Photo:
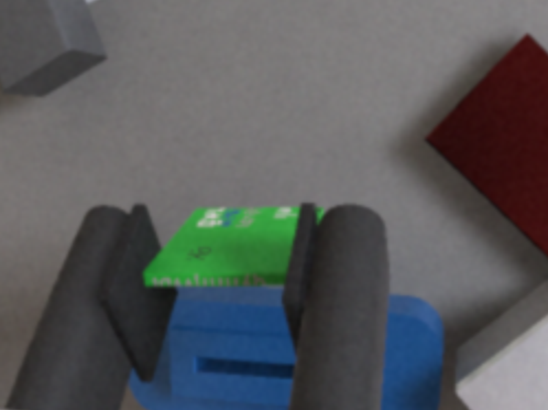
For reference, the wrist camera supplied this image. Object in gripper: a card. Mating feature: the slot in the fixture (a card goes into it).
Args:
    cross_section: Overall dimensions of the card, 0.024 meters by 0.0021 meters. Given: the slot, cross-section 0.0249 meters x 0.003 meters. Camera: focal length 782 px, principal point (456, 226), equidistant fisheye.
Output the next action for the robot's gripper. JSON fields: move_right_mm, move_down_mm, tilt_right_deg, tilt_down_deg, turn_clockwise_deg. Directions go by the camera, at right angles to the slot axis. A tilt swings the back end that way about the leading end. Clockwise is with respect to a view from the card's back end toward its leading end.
{"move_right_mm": -5.2, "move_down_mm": 32.9, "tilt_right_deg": -3, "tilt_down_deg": -13, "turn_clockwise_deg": 3}
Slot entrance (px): (252, 370)
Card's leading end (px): (259, 212)
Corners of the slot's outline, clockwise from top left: (195, 358), (312, 367), (312, 381), (195, 372)
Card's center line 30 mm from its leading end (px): (222, 274)
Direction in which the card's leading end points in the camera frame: [-0.05, -0.32, 0.95]
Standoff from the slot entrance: 0.0094 m
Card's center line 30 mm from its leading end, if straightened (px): (209, 231)
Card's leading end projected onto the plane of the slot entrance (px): (271, 208)
